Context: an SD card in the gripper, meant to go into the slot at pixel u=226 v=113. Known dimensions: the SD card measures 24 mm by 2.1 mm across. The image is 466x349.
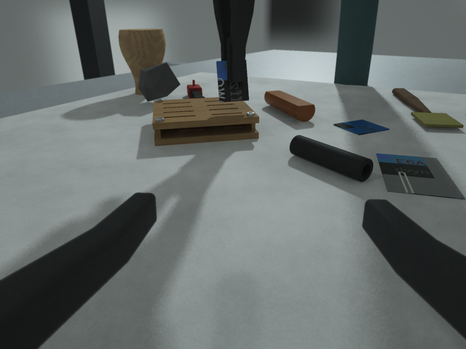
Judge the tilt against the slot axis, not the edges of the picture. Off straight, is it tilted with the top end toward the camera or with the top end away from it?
Top away
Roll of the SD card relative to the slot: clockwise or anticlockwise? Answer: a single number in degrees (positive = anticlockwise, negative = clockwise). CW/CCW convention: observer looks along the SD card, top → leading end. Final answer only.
-2.5
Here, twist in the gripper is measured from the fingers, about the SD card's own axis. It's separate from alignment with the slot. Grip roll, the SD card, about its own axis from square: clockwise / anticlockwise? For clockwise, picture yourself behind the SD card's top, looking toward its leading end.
Clockwise
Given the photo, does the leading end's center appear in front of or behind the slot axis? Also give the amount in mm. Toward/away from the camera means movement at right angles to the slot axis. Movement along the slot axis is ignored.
Unclear from this view: probably between 1.0 mm behind and 15.0 mm behind. I'd look again from closer, or from another side.
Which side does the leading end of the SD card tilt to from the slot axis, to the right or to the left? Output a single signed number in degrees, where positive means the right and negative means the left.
3.7
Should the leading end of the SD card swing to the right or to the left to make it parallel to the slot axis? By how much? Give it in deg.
3.7° left
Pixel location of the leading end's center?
(234, 101)
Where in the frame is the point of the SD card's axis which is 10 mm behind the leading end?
(233, 88)
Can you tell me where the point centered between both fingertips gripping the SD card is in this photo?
(233, 79)
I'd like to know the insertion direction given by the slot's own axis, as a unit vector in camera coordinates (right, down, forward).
[0.01, 0.91, 0.42]
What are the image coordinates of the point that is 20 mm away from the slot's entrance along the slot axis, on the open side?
(226, 88)
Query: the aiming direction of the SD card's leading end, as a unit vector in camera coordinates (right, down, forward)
[0.08, 0.99, 0.08]
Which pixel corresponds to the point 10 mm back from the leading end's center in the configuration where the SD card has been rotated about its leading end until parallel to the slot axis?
(234, 88)
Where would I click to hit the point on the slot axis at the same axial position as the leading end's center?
(226, 103)
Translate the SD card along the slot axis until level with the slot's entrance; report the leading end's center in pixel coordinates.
(234, 111)
